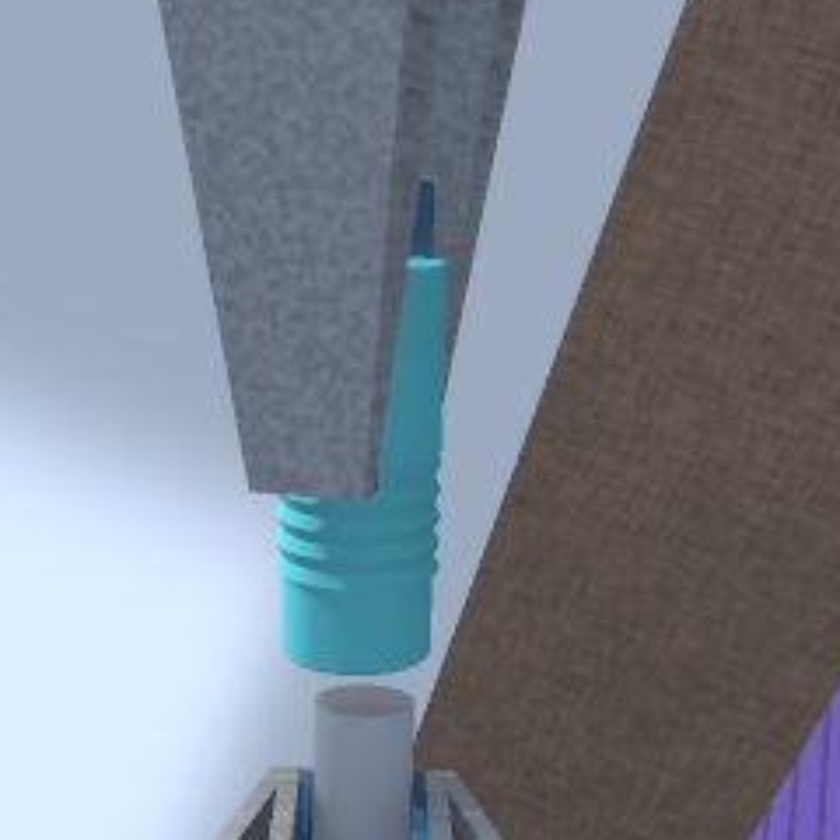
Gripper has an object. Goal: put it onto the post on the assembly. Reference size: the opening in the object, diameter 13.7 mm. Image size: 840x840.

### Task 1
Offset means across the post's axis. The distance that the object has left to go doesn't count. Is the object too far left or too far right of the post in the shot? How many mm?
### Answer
Left, 1.3 mm
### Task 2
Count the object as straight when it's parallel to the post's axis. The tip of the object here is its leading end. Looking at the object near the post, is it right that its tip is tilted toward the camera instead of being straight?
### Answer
No
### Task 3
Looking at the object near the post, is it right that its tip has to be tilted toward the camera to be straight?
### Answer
Yes
